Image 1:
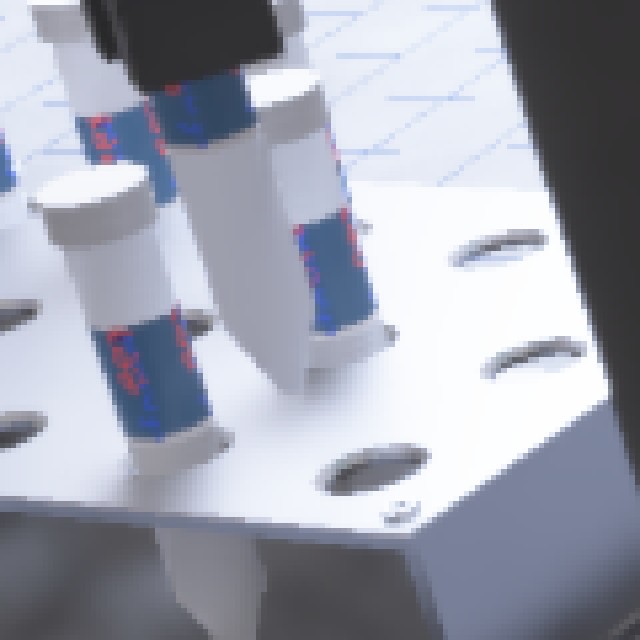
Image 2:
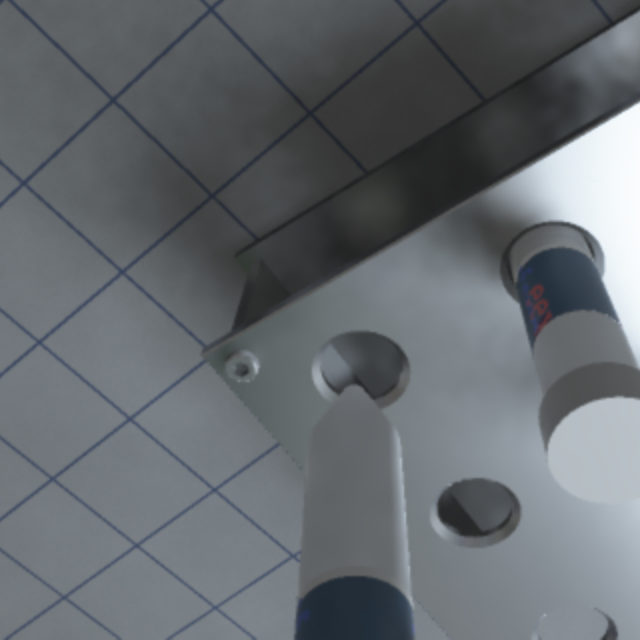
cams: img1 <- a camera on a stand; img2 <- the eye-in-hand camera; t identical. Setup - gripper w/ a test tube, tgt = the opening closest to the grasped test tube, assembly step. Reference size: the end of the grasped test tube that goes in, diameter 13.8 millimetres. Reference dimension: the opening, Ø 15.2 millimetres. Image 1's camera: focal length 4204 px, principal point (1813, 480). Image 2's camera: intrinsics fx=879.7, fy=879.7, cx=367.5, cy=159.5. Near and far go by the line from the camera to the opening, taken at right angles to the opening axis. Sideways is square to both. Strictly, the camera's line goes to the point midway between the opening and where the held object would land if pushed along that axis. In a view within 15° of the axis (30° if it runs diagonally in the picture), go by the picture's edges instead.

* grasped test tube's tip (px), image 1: (292, 390)
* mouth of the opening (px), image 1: (372, 468)
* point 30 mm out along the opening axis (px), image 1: (319, 292)
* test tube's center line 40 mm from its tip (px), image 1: (215, 144)
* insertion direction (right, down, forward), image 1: [0.12, 0.89, 0.44]
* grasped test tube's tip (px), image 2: (353, 393)
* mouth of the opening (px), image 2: (361, 372)
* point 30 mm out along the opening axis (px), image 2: (354, 492)
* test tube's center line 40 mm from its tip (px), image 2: (354, 603)
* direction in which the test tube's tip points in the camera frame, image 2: [-0.02, -0.38, 0.92]
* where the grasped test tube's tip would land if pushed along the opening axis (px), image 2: (357, 335)
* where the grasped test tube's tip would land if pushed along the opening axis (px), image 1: (322, 487)
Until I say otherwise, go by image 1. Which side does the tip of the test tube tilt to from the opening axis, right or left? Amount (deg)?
0°
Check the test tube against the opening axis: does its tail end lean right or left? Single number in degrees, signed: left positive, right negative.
0
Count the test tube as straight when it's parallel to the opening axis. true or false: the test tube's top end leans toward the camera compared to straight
false
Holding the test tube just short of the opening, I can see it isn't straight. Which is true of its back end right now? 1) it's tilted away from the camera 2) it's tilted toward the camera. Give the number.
1
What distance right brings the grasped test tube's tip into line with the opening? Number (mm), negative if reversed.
7.8
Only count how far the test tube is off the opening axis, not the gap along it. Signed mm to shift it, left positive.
-7.8 mm
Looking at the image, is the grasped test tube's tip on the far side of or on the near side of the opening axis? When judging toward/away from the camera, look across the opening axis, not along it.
near side
